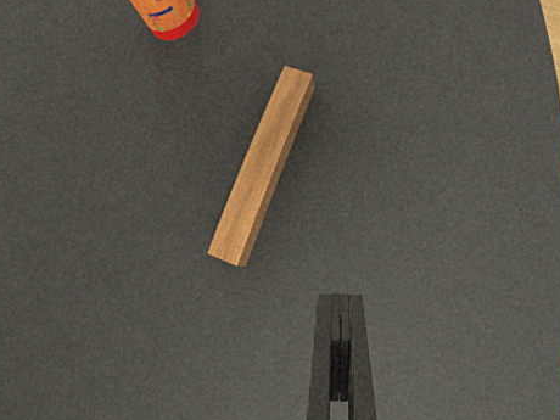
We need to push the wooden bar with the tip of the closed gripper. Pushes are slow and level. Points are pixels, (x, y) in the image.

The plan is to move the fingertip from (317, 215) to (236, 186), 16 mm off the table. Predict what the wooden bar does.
It slides, and turns clockwise by about 25° (seen from above).
